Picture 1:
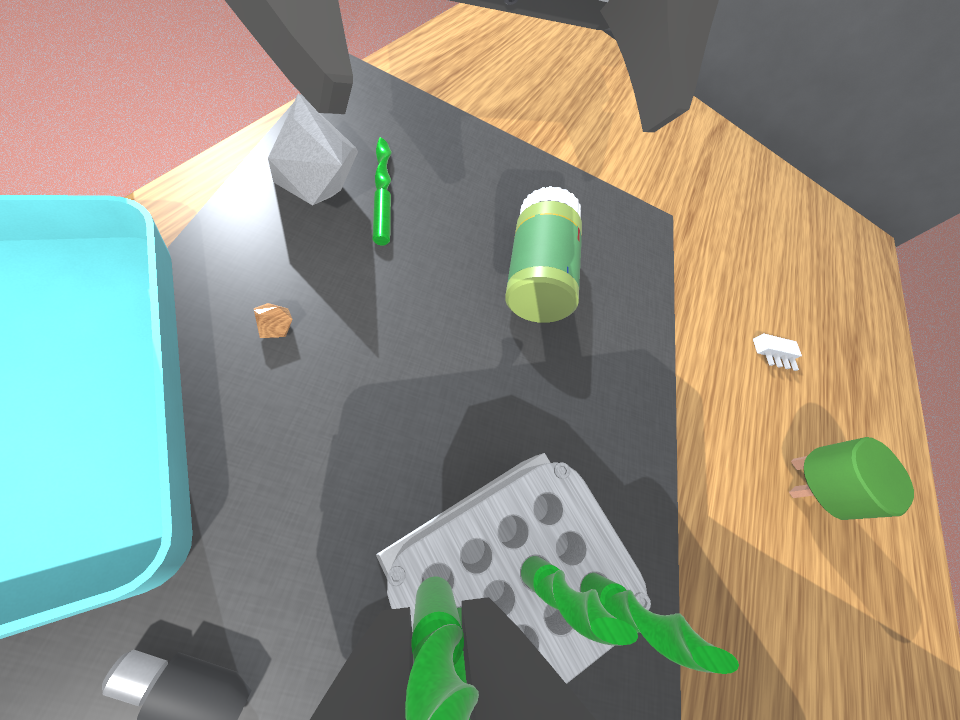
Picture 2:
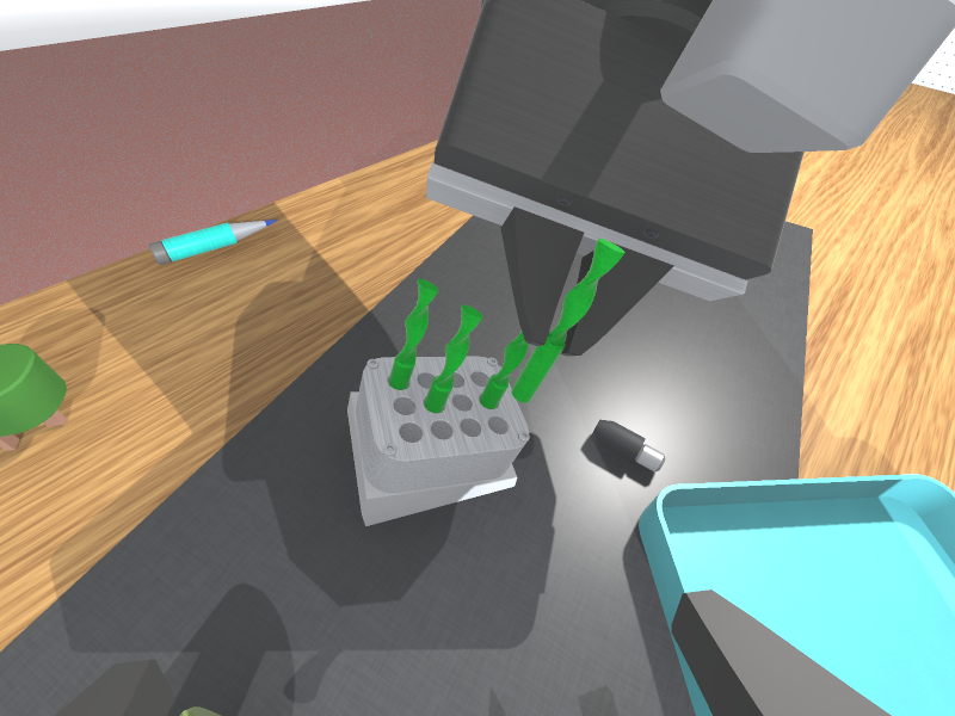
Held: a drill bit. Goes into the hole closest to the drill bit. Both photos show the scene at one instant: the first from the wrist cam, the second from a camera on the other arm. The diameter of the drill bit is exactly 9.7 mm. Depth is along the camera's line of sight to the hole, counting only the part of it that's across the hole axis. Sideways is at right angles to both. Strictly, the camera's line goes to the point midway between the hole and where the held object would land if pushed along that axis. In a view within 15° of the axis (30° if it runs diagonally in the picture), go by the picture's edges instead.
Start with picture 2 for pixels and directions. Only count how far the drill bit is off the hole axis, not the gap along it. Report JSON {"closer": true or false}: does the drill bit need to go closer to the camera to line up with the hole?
{"closer": false}
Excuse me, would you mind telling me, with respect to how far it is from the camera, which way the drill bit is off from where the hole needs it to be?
Too near the camera
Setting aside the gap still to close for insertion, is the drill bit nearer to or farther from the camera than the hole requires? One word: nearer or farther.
nearer
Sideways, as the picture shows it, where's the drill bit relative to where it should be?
Too far right
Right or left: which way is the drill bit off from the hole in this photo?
It's off to the right.
